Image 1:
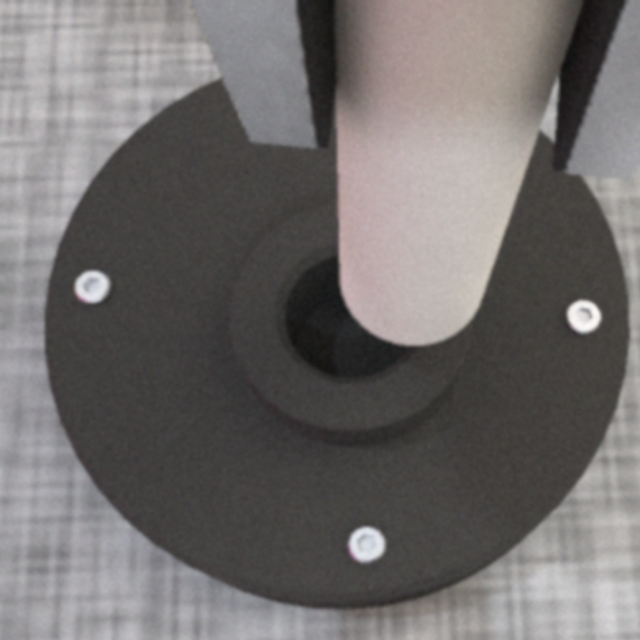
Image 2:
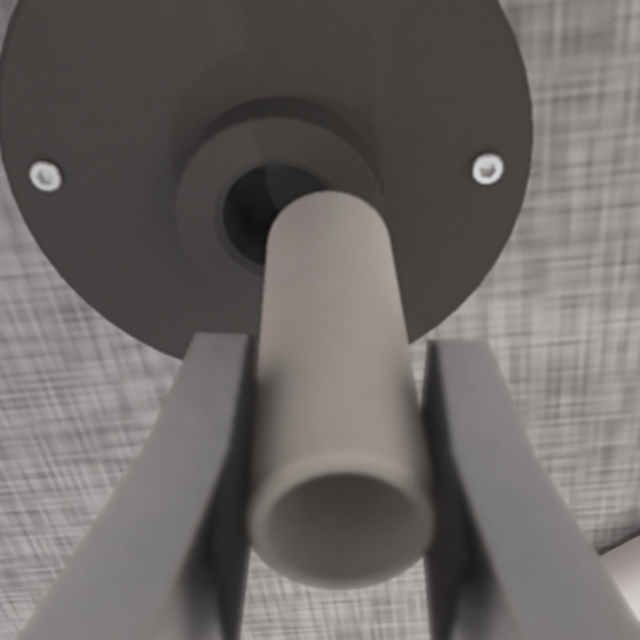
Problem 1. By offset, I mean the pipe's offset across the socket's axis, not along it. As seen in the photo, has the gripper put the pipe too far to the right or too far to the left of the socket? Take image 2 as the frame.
It has put it too far to the right.
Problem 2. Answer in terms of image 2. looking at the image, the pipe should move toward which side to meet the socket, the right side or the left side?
the left side
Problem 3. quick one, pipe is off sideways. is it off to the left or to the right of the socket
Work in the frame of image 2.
to the right
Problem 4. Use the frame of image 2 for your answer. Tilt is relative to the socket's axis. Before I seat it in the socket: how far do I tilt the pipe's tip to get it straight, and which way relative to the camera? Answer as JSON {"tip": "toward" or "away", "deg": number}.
{"tip": "toward", "deg": 2}
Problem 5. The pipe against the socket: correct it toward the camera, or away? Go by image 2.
away
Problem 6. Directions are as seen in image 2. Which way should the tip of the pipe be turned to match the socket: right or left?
Right
